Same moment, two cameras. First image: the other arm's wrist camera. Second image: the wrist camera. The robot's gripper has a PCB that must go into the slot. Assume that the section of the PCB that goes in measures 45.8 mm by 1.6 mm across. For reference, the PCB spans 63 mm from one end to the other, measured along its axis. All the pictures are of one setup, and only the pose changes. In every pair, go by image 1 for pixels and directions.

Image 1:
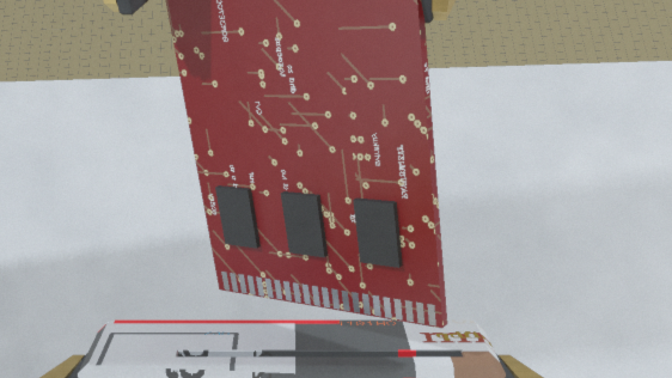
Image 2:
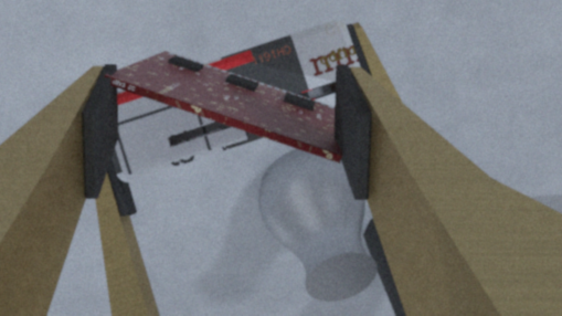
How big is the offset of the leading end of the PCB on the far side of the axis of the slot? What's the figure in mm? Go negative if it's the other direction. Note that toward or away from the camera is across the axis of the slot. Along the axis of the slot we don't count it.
8.2

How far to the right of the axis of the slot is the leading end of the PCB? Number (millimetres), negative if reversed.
0.7

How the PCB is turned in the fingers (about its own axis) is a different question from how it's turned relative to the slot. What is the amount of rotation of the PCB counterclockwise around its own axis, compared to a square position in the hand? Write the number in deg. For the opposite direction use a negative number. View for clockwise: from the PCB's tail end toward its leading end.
-17.6

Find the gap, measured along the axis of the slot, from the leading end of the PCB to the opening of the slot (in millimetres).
5.0 mm

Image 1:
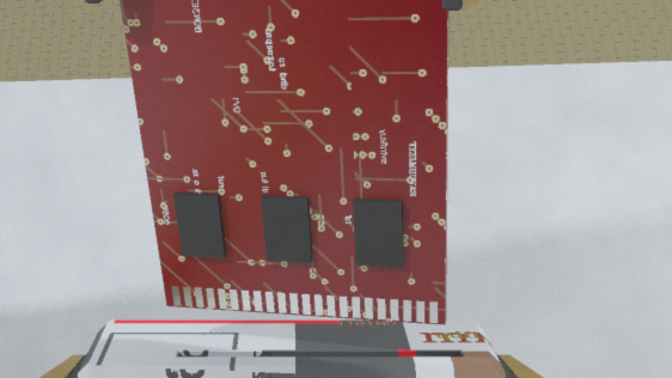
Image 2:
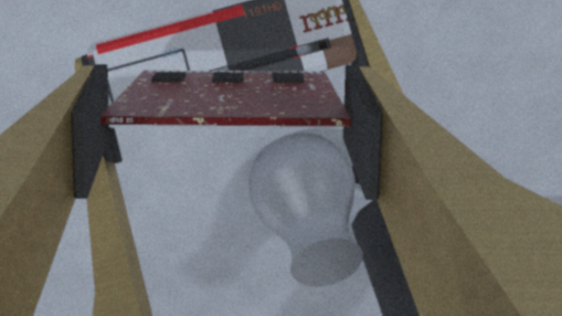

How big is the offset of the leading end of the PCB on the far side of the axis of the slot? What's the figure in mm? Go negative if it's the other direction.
-1.2

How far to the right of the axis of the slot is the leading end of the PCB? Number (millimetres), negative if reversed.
-3.0

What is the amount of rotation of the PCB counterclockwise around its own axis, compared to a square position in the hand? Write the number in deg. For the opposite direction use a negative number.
0.1

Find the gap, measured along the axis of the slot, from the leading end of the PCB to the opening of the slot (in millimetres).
7.4 mm

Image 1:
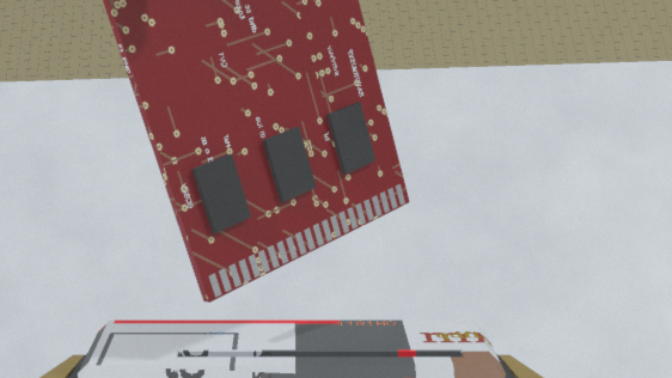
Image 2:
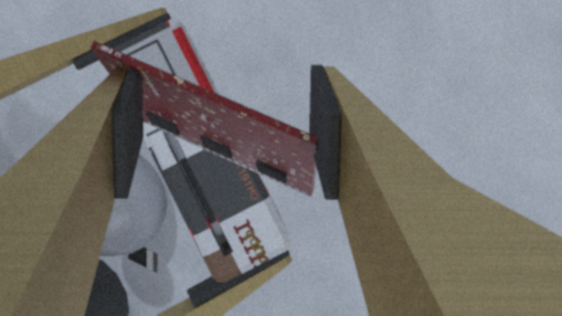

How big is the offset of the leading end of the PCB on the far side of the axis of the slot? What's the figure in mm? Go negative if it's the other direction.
11.8

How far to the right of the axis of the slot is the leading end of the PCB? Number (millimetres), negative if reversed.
-1.2

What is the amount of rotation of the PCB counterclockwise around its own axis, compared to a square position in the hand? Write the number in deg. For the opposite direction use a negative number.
-24.6

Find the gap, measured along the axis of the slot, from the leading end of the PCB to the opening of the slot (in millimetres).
14.0 mm

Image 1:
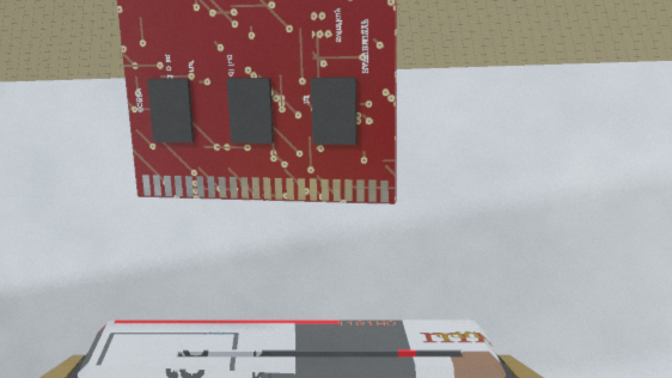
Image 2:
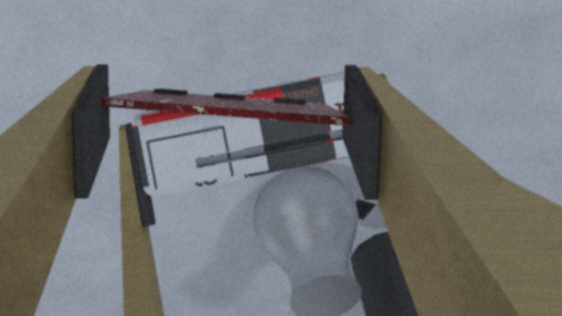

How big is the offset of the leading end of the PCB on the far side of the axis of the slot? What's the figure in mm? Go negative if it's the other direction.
15.7

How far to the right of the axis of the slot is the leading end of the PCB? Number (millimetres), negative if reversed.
-9.5

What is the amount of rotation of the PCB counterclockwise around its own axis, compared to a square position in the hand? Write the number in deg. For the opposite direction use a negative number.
-4.2

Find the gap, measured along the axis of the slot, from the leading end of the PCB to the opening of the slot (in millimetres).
21.6 mm

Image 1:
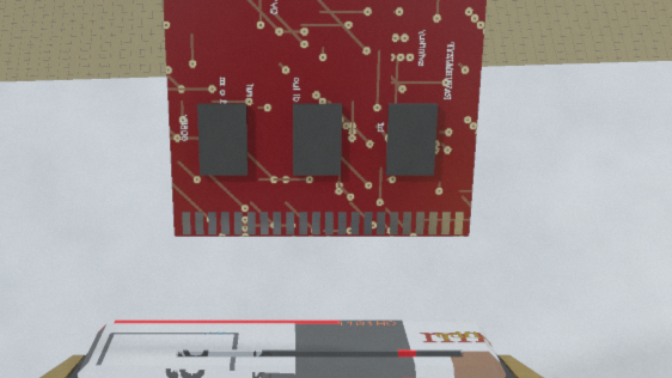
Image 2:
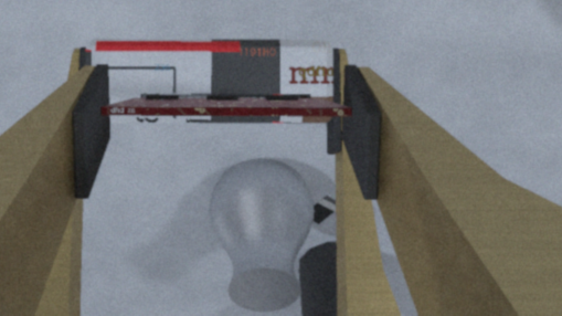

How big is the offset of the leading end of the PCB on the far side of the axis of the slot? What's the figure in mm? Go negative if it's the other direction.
0.0

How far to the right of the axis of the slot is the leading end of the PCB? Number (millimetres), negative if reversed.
0.0

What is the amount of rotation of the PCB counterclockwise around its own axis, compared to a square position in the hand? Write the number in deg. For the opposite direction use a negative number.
0.0

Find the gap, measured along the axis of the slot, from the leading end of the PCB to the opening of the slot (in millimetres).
20.0 mm
